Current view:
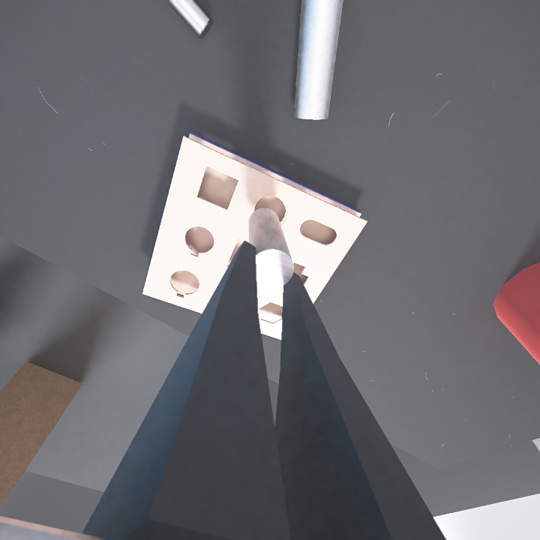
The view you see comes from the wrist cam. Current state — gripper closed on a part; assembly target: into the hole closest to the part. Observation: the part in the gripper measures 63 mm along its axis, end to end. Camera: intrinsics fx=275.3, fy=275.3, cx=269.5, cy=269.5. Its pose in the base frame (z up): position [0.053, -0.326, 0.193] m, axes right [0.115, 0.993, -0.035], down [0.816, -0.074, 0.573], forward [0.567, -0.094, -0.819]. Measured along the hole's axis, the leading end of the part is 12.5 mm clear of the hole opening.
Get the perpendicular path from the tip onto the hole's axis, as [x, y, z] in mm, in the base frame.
[-2.9, 4.2, -0.4]

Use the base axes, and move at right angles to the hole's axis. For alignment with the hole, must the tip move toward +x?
no

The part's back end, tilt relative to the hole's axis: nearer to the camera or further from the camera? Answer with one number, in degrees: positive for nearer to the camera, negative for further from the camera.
2

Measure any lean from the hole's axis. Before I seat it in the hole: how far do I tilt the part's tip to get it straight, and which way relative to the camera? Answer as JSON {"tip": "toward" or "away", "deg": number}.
{"tip": "toward", "deg": 2}

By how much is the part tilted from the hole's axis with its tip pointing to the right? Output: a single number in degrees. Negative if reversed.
-4

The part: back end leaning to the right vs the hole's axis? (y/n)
yes

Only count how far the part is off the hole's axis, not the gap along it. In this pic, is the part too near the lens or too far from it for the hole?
Too far

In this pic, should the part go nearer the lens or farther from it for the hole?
Nearer

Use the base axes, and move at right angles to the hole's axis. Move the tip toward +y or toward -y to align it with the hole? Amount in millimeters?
+y, 4.2 mm
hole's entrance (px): x=270, y=211
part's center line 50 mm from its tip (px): x=269, y=257
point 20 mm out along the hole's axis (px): x=270, y=222
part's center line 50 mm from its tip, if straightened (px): x=262, y=260
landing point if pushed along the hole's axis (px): x=264, y=216
